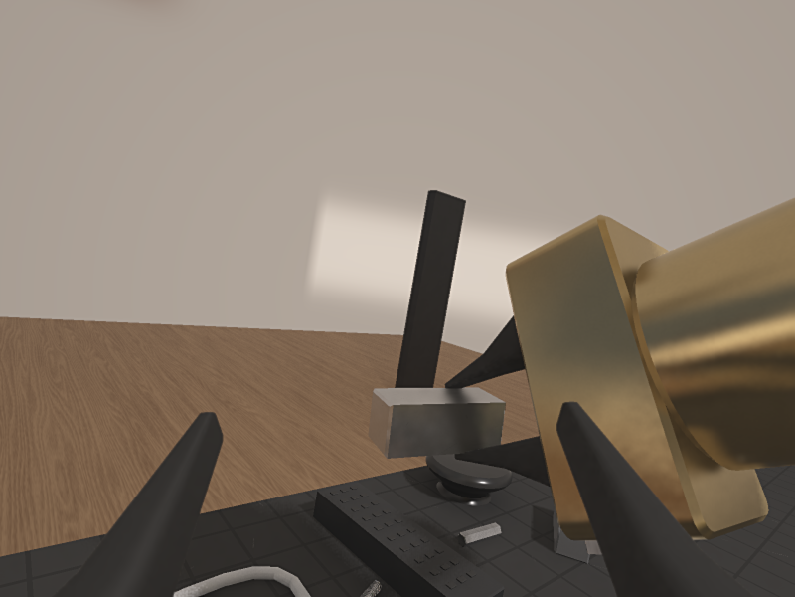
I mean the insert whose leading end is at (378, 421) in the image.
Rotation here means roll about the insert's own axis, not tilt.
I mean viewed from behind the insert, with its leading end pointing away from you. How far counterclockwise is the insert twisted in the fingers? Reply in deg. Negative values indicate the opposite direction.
31

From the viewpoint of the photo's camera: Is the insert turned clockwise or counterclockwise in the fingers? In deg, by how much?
Clockwise, 31°
